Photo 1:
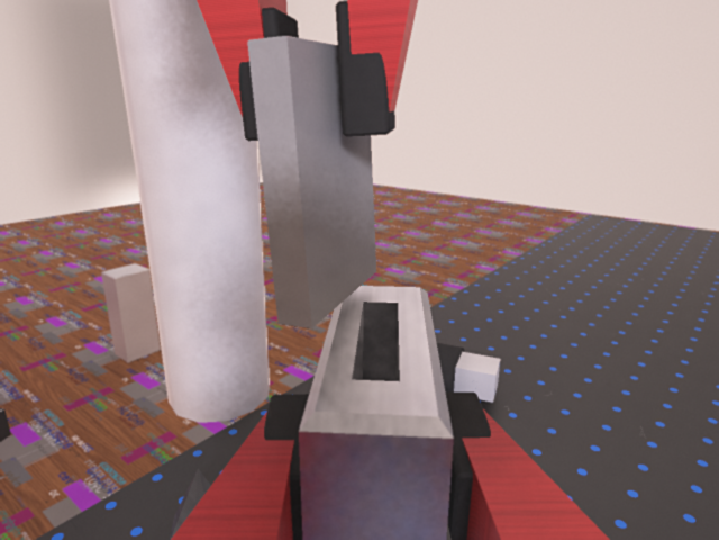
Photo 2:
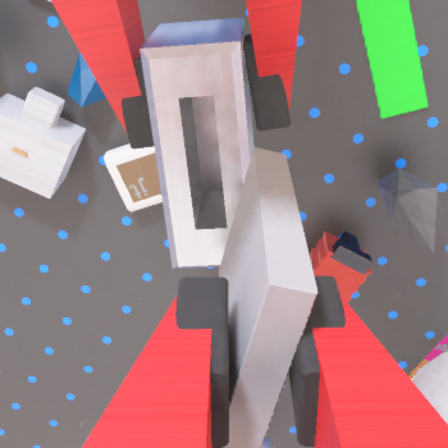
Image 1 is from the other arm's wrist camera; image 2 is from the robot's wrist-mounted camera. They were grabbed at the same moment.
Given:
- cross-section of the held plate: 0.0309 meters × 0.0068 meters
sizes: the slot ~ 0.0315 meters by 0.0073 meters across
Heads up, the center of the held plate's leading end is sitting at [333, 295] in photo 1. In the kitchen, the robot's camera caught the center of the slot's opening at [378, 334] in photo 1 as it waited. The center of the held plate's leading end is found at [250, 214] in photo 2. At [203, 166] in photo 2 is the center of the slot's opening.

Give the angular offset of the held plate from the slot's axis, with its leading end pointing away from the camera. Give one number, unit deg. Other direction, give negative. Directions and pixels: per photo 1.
0

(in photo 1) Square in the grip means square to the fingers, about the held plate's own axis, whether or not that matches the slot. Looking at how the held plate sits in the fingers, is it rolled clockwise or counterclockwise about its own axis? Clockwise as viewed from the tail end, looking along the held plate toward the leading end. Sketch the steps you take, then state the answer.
Across its leading end, its midline runs from [318, 293] to [348, 297]
Square in the fingers, that would run from [316, 295] to [350, 295]
So it's rolled about 14° clockwise
Answer: clockwise

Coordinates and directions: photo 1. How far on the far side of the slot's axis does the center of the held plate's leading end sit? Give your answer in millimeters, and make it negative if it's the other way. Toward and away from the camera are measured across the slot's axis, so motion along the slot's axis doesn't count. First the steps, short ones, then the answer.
Photo 1: leading end at [333, 295], slot at [378, 334]
Photo 2: leading end at [250, 214], slot at [203, 166]
Let g be the gap along the axis, d the offset away from photo 1's camera, and s the offset to the right in photo 1
s ≈ -8.6 mm
In photo 1 it looks 7.6 mm out along the axis: 0.9 g + 0.43 d + 0.02 s = 7.6
In photo 2 it looks 8.1 mm out along the axis: 0.44 g + 0.84 d + 0.33 s = 8.1
Solving: g = 3.2 mm, d = 11.3 mm
Answer: +11.3

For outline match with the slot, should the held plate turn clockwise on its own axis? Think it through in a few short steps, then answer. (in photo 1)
Across its leading end, its midline runs from [318, 293] to [348, 297]
Matched to the slot, that would run from [316, 295] to [350, 295]
So it's rolled about 19° clockwise
Answer: no

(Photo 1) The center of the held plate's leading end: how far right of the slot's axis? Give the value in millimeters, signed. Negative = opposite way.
-8.6

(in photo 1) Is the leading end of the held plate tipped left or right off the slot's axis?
right

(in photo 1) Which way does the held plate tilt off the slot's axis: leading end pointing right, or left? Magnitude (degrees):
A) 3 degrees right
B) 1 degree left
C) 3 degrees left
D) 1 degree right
A
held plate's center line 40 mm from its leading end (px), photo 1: [318, 83]
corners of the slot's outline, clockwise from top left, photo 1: [363, 301], [398, 302], [399, 381], [351, 379]
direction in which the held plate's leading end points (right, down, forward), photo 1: [0.05, 0.95, 0.30]
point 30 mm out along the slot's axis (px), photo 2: [187, 242]
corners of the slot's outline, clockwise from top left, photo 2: [178, 97], [213, 95], [227, 228], [195, 229]
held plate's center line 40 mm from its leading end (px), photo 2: [260, 346]
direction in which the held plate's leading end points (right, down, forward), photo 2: [-0.02, -0.37, 0.93]
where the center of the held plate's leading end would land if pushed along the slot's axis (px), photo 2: [251, 206]
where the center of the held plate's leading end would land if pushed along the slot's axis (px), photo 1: [333, 310]

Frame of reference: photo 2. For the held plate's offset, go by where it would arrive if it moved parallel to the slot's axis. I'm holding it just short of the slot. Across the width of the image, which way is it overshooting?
To the right.

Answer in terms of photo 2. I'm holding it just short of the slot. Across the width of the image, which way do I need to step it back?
To the left.
